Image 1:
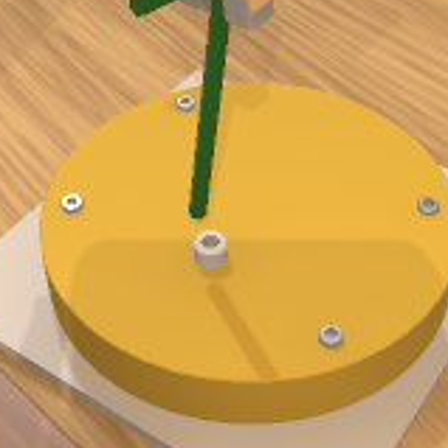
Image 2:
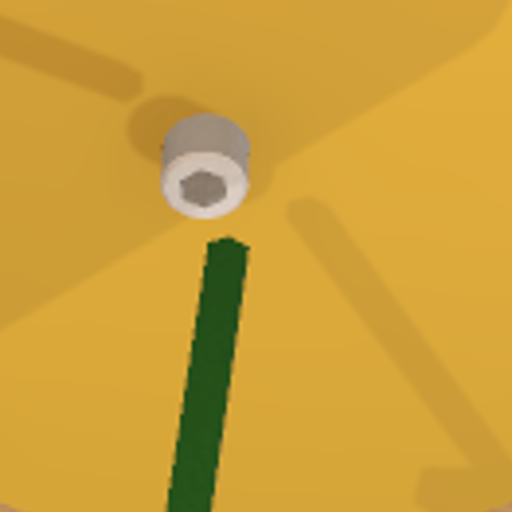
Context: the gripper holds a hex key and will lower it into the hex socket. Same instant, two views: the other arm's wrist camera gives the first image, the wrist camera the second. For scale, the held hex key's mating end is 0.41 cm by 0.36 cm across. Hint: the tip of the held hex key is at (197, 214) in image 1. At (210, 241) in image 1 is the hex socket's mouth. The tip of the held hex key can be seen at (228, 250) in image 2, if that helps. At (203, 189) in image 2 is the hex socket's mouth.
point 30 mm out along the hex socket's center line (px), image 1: (206, 144)
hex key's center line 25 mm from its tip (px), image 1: (207, 129)
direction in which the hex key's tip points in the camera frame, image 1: [-0.09, 0.76, 0.64]
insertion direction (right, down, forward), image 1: [0.02, 0.76, 0.65]
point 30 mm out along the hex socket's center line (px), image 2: (185, 465)
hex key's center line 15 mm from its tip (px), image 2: (206, 397)
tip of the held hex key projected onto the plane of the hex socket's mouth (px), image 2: (232, 179)
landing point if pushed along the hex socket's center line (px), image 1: (198, 239)

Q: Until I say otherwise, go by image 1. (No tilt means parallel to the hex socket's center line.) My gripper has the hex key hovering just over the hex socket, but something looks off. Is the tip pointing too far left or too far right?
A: Too far left.

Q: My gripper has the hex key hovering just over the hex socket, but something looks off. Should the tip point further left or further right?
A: Further right.

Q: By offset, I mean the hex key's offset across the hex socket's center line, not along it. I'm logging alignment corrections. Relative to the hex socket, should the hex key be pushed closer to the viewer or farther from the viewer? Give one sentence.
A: It should be pushed closer to the viewer.

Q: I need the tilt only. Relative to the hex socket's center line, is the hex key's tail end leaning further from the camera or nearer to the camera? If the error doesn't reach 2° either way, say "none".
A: none
